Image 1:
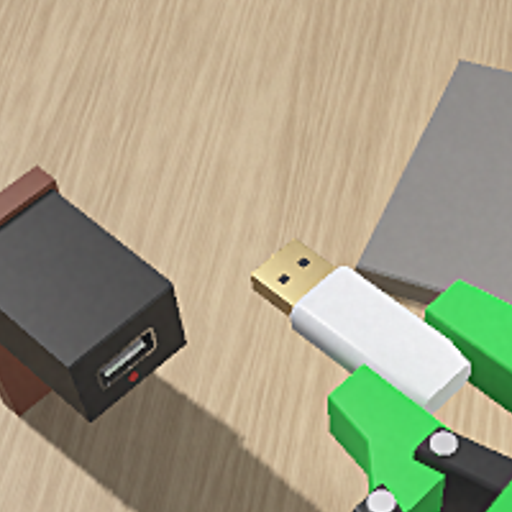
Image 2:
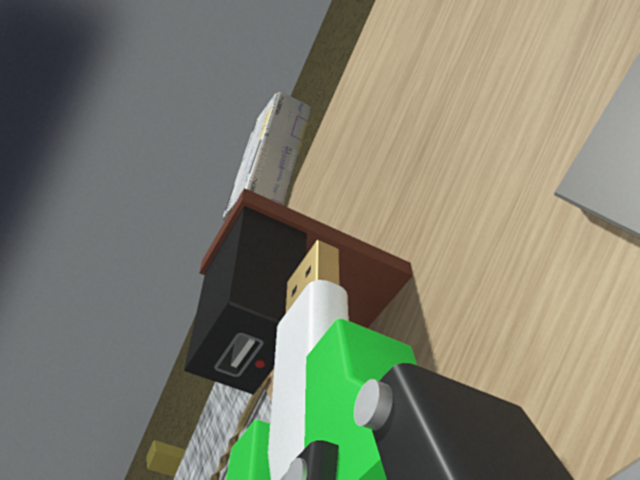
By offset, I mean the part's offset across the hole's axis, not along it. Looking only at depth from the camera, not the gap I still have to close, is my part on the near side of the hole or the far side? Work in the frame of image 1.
It's on the far side.
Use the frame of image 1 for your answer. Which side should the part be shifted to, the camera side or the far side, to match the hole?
The camera side, 14.2 mm.
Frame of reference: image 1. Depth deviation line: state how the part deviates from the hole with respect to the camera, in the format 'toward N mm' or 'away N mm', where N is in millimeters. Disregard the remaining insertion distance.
away 14.2 mm
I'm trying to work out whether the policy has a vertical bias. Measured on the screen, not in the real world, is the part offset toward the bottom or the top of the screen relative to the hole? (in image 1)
Top
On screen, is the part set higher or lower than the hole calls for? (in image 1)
higher
